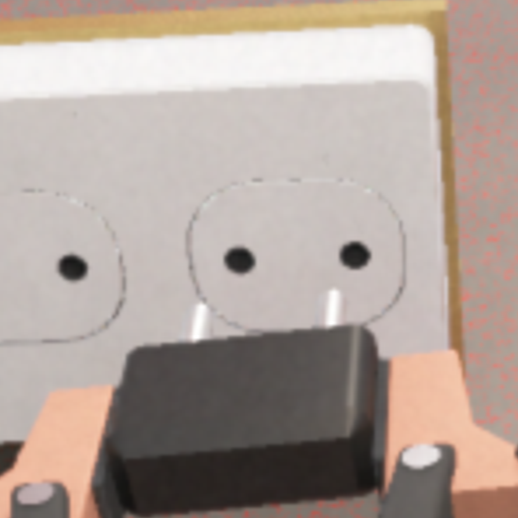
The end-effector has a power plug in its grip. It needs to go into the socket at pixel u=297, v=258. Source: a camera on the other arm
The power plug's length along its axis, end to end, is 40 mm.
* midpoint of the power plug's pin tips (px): (265, 308)
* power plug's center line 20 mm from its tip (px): (254, 386)
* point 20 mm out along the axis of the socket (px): (289, 321)
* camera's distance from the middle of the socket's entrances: 33.0 cm
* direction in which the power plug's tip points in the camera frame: [0.02, -0.59, 0.80]
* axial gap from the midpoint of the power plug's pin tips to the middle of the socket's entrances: 44.0 mm
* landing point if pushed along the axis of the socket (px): (286, 165)
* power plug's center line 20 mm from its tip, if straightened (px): (254, 386)
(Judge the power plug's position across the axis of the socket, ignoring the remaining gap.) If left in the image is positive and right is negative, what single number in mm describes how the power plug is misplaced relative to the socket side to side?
+3.7 mm
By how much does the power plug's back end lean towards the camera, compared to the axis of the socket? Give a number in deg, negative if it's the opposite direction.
0
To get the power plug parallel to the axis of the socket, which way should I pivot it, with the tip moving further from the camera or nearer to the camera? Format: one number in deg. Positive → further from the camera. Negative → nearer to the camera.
0
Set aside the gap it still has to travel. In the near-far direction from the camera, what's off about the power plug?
It's too near the camera.
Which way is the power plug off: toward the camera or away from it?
Toward the camera, 16.4 mm.
